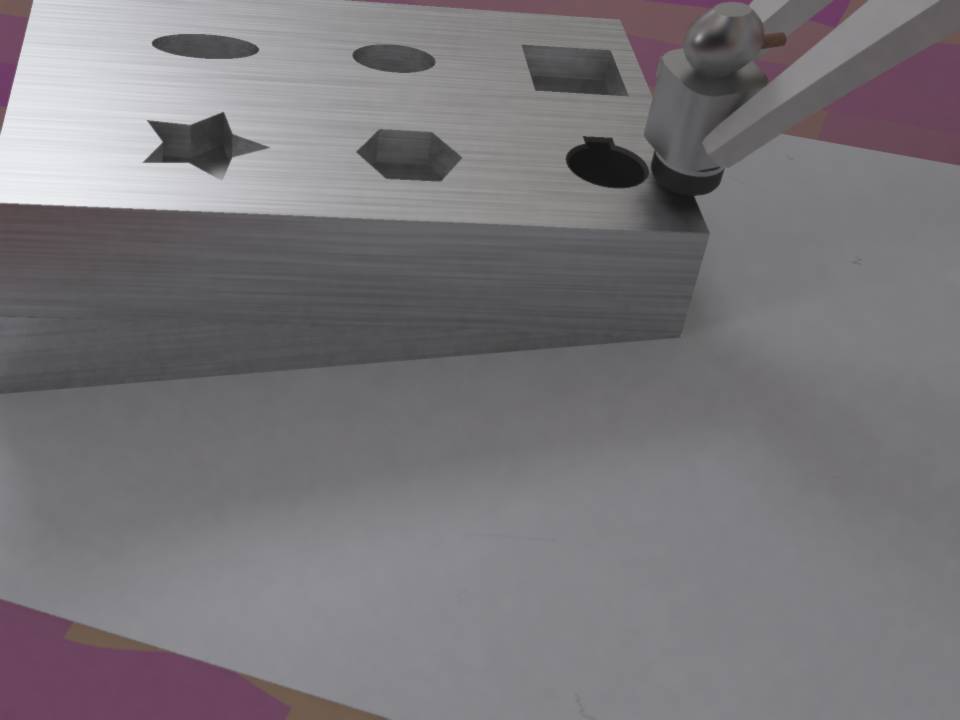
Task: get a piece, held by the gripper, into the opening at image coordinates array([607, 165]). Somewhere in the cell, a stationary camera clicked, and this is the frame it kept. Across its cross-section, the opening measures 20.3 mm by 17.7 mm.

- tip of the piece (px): (685, 174)
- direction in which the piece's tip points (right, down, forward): [-0.14, 0.72, 0.68]
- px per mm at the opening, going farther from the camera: 2.2
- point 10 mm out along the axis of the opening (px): (615, 127)
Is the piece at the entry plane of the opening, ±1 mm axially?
yes
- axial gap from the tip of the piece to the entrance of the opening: 1.0 mm
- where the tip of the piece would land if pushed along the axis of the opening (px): (684, 178)
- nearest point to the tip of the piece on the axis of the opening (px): (608, 161)
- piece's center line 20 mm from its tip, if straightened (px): (705, 97)
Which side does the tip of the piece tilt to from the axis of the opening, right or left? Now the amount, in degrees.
1° left
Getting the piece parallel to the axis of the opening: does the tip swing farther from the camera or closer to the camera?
closer
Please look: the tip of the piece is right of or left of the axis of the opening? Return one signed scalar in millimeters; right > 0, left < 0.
17.7
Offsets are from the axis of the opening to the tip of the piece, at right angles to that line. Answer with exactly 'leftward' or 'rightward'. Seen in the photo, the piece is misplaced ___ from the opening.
rightward
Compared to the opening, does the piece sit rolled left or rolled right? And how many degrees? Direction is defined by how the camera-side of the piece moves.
20° right
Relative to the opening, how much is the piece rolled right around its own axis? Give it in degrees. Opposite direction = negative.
20
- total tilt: 4°
